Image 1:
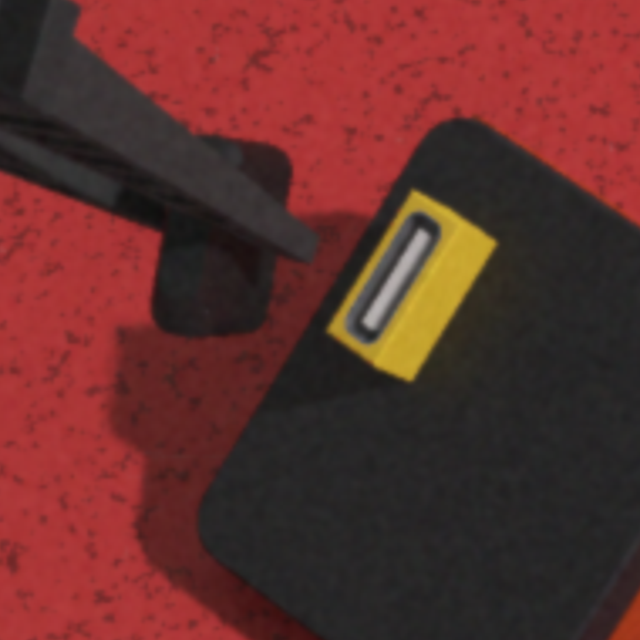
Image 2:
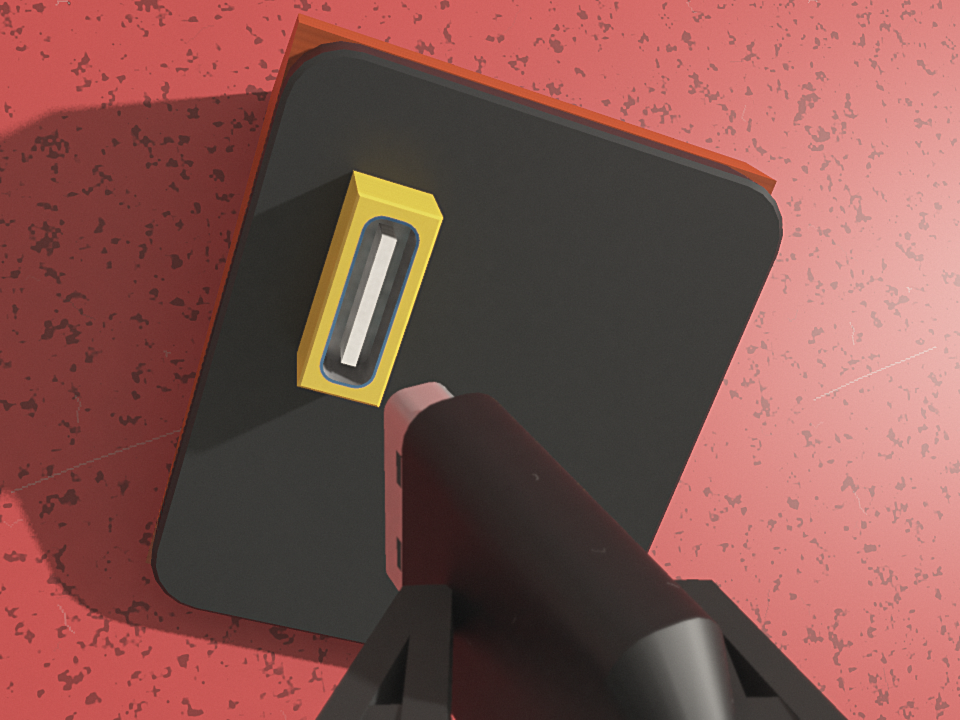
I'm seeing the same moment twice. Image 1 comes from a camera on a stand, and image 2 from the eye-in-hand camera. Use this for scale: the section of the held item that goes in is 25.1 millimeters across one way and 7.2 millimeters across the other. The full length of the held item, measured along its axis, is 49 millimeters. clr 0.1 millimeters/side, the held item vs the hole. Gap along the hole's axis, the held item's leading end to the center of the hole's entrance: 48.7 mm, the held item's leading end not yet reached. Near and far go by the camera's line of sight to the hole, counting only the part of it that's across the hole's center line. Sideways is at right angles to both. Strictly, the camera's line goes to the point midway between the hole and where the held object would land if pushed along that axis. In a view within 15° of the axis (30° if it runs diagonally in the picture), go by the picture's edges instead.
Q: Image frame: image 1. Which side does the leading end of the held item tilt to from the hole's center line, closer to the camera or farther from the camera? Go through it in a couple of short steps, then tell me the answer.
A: Leading end at (259, 238)
30 mm back along its center line: (217, 237)
If it were straight, that would be at (164, 194)
The difference has a component of 57.1 px closer to the camera
At about 5.3 px/mm, that's 57.1 / 5.3 = 10.8 mm
Its rear end leans asin(10.8 / 30) = 21° that way, so its leading end points farther from the camera
So: farther
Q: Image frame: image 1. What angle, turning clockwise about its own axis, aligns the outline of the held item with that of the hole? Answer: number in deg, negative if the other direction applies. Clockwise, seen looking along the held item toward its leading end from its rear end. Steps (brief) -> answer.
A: Across its leading end, its midline runs from (246, 311) to (273, 165)
Matched to the hole, that would run from (222, 301) to (297, 175)
So it's rolled about 20° counterclockwise
So: +20
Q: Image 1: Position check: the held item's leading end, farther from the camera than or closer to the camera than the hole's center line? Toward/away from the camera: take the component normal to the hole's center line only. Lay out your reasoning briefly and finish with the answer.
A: Image 1: leading end at (259, 238), hole at (393, 277)
Image 2: leading end at (414, 484), hole at (368, 304)
Let g be the gap along the axis, d the offset away from image 1's camera, and s the offset downward in image 1
s ≈ 3.6 mm
In image 1 it looks 22.9 mm out along the axis: 0.52 g + 0.86 d = 22.9
In image 2 it looks 1.5 mm across the axis (right is positive): -0.95 d - 0.31 s = 1.5
Solving: g = 48.6 mm, d = -2.8 mm
So: closer
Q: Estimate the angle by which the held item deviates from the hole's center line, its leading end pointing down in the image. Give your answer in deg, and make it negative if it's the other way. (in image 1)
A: -5
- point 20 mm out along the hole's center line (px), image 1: (339, 252)
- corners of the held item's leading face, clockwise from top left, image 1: (252, 160), (294, 169), (267, 316), (225, 307)
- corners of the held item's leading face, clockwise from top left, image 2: (382, 392), (447, 376), (443, 565), (385, 583)
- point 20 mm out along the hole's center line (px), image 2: (377, 354)
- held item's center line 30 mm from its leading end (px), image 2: (560, 667)
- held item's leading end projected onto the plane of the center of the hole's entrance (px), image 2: (383, 329)
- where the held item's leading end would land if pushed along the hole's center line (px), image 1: (396, 301)
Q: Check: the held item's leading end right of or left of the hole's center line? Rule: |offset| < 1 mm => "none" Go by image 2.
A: right
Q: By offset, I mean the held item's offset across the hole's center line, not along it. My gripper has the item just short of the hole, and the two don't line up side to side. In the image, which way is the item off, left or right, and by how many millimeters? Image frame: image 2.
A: Right, 1.4 mm
